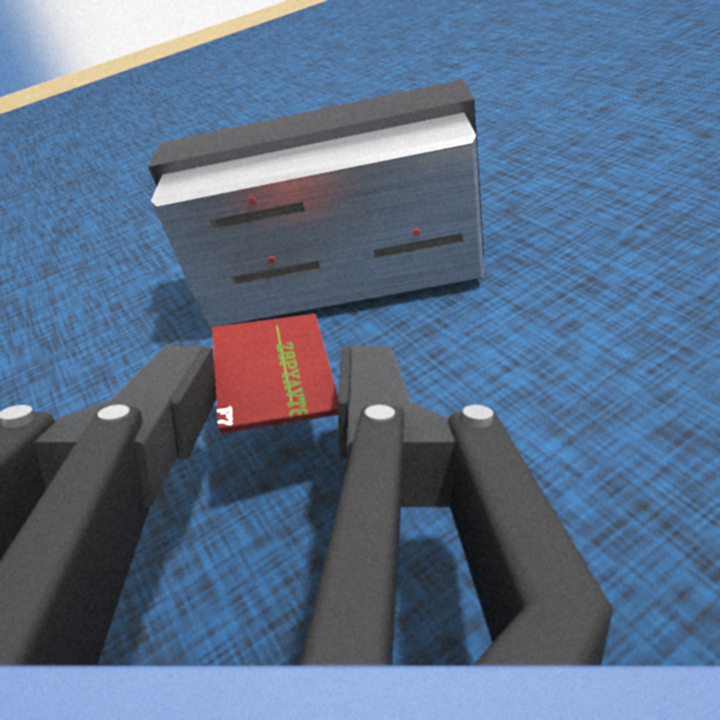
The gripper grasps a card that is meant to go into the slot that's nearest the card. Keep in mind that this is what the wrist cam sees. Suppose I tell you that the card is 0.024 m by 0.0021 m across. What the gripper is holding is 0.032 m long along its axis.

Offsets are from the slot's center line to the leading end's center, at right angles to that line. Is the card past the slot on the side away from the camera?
No
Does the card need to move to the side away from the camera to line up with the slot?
Yes
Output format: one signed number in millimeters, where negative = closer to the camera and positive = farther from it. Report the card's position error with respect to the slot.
-5
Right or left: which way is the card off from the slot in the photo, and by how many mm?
Left, 2 mm
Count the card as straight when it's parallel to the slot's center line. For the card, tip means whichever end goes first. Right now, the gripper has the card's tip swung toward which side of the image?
Left
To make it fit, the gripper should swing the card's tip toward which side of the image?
Right
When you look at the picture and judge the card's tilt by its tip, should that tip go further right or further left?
The tip should go further right.
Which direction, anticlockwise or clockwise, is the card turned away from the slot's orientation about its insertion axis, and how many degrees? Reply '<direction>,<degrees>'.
clockwise,11
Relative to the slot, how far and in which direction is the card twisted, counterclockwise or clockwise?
It's twisted 11° clockwise.
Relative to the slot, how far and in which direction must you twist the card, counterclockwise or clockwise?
Twist it 11° counterclockwise.
